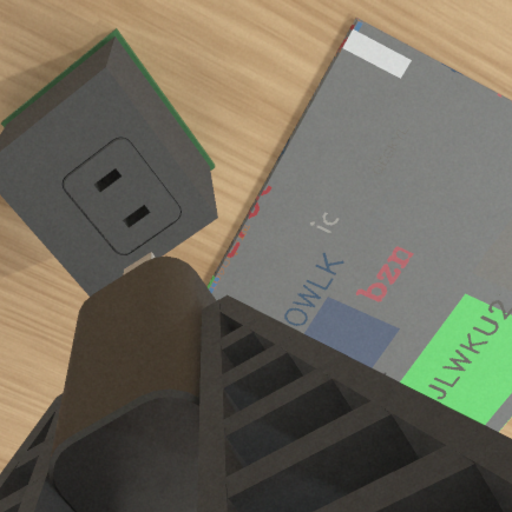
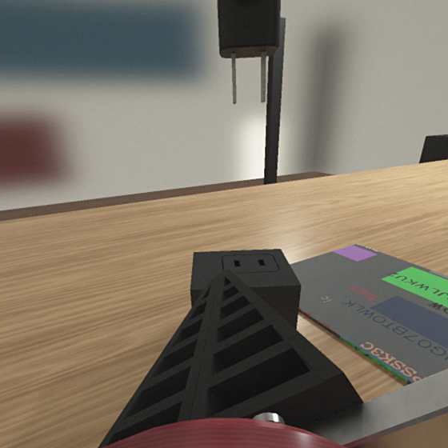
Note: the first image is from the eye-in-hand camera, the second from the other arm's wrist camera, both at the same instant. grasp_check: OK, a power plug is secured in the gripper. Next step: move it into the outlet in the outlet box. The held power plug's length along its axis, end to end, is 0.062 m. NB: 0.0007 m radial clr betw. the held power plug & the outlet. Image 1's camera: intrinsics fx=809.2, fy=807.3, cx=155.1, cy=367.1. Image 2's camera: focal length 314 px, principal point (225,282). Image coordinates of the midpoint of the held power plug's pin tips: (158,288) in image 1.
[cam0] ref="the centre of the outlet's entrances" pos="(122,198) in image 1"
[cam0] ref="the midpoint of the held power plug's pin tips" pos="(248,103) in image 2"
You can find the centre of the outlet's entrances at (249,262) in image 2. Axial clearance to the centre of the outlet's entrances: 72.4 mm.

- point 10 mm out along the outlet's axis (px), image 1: (120,211)
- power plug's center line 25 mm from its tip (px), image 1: (159,349)
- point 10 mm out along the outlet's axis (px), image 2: (249,244)
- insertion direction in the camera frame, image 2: [0.02, 0.88, 0.47]
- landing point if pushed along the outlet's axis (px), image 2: (246,253)
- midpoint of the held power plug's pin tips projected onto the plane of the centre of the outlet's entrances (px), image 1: (159,171)

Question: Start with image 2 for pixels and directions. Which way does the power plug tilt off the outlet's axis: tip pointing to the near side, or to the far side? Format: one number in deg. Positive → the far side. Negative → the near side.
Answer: -1.4

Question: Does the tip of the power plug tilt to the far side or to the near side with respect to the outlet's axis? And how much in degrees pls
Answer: 1.4 degrees to the near side

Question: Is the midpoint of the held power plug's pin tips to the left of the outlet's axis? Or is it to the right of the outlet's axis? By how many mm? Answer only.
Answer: 1.5 mm left

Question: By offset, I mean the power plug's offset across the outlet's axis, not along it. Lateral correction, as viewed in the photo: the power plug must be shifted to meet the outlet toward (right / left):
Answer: Right

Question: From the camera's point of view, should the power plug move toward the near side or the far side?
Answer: Toward the near side.

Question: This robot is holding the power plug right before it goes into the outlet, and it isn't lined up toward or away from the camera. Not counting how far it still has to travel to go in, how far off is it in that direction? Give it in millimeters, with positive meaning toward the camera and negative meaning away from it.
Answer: -12.6 mm

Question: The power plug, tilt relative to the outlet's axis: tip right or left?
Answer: right

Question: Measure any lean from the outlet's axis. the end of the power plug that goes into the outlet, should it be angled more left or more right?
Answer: left
